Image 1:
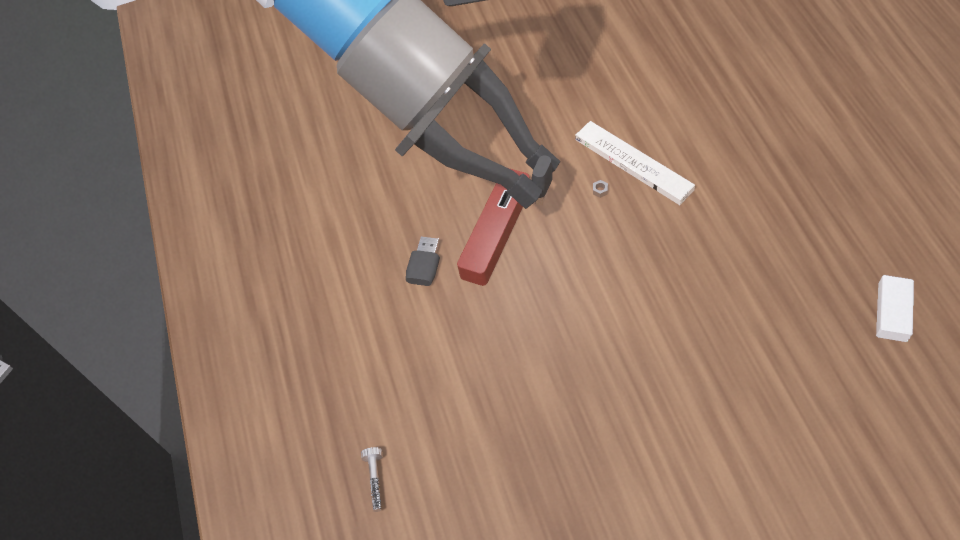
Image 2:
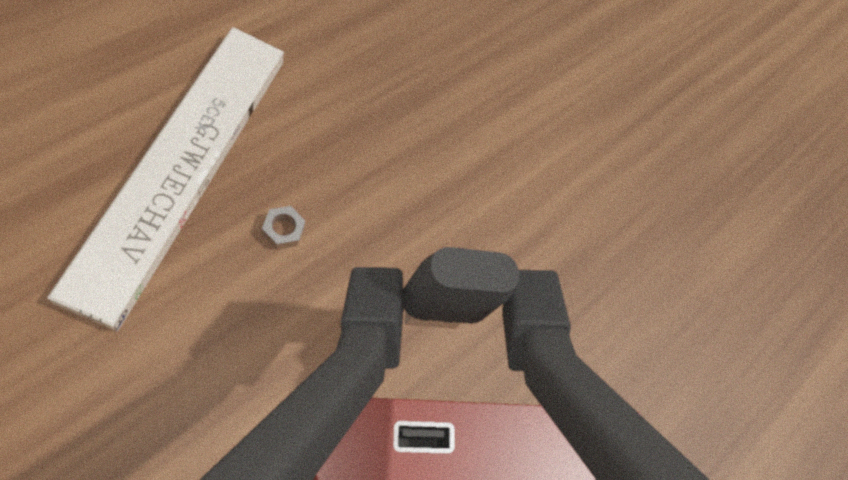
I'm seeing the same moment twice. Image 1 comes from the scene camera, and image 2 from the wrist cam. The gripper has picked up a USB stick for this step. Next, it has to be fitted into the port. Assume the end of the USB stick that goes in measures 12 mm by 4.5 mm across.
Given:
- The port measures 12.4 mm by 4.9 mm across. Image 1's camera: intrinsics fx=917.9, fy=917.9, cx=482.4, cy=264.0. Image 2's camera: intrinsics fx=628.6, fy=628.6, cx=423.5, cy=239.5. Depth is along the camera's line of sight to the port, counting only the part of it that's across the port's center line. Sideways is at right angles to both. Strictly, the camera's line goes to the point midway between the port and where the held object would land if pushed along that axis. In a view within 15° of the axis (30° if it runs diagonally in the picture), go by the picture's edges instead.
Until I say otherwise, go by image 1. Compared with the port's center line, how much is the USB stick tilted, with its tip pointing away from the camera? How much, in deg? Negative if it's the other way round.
1
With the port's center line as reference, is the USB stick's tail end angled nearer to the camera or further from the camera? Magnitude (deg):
Nearer, 1 deg
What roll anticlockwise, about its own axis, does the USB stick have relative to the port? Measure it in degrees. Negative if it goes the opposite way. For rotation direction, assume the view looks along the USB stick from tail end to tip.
0
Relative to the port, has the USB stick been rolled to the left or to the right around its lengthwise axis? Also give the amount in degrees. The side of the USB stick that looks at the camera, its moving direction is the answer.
0 deg
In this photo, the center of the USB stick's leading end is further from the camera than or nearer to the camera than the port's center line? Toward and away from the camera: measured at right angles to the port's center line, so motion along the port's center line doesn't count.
Nearer
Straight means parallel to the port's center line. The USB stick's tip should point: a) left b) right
b
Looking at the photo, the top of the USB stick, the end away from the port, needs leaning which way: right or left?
left
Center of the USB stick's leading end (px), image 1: (542, 197)
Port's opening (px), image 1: (505, 199)
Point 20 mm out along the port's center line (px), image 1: (502, 180)
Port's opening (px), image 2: (424, 437)
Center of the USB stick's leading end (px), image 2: (430, 317)
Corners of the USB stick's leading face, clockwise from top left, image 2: (404, 305), (455, 310), (455, 329), (404, 325)
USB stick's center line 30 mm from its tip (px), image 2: (471, 273)
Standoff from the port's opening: 10 mm
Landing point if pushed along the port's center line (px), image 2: (419, 327)
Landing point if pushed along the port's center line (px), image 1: (543, 207)
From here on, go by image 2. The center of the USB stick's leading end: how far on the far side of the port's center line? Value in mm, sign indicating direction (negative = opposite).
12
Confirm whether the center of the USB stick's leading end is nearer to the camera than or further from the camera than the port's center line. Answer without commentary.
Further
